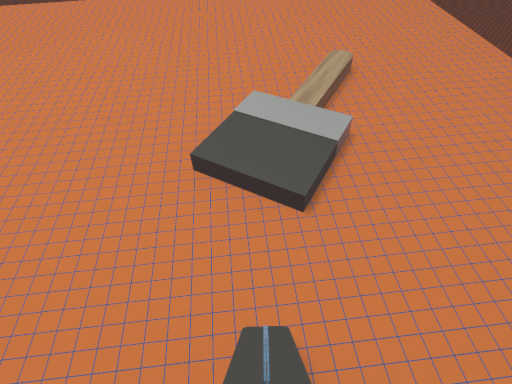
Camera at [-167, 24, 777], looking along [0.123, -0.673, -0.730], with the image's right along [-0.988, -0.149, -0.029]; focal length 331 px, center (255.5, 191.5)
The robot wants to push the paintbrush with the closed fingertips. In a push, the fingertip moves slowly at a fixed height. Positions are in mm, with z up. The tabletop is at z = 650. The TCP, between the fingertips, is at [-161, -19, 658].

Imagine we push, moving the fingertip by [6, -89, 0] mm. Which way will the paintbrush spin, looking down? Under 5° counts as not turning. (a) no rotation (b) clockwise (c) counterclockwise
a

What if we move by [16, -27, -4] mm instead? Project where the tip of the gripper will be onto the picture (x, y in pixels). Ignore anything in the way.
[237, 265]

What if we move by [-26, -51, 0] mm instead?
[338, 223]

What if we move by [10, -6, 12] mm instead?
[239, 296]
